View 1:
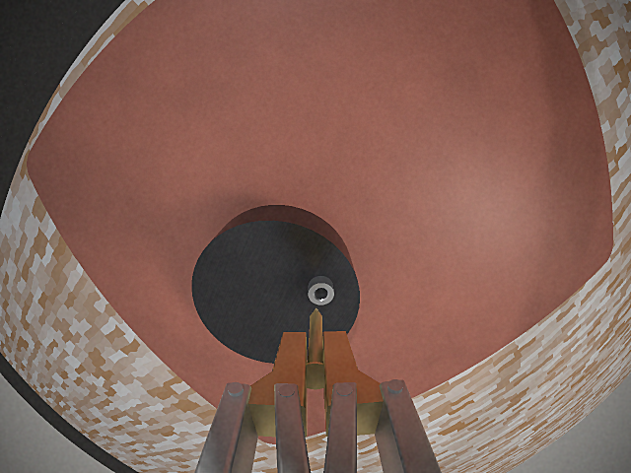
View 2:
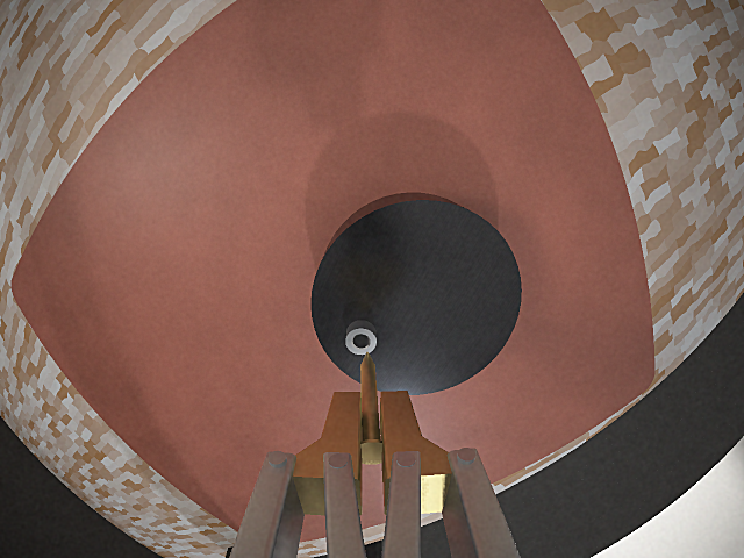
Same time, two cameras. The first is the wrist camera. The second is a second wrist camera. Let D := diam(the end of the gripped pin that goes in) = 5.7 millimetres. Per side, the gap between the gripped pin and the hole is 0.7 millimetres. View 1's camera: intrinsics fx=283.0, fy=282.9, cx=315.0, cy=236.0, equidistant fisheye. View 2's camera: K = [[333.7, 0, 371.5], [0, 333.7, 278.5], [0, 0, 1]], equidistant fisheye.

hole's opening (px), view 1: (321, 294)
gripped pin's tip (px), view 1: (316, 308)
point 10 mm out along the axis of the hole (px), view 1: (321, 304)
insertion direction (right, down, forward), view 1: [-0.01, -0.35, 0.94]
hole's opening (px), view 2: (361, 341)
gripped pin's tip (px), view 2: (367, 352)
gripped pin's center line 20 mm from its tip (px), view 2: (368, 386)
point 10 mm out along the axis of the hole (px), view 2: (360, 354)
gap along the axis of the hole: 11.3 mm
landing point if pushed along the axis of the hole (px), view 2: (367, 338)
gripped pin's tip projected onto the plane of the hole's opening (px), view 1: (315, 296)
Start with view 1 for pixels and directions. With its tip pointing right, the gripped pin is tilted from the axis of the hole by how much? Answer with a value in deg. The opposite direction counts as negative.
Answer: 1
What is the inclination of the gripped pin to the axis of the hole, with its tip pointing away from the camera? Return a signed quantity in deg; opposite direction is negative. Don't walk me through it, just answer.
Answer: 6
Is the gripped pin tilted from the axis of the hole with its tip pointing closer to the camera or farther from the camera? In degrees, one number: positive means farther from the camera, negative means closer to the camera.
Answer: 6
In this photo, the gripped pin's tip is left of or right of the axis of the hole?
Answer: left
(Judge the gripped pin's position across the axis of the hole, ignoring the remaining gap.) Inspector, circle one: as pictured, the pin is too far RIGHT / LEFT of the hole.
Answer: Left
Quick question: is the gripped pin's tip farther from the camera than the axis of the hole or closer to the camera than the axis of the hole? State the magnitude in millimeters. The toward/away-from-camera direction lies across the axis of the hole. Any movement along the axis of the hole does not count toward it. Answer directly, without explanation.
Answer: 1.5 mm farther
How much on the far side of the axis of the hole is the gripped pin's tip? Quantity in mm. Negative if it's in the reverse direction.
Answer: 1.5
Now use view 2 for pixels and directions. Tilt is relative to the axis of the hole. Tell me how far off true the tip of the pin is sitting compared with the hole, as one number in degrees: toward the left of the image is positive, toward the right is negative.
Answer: 2°
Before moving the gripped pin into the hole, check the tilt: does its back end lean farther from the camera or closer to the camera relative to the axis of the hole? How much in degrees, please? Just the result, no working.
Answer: 6 degrees farther
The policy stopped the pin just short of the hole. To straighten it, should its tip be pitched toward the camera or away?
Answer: Its tip should be pitched away from the camera.
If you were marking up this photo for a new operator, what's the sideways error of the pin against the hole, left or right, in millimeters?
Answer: Right, 2.7 mm
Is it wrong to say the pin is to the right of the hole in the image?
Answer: No
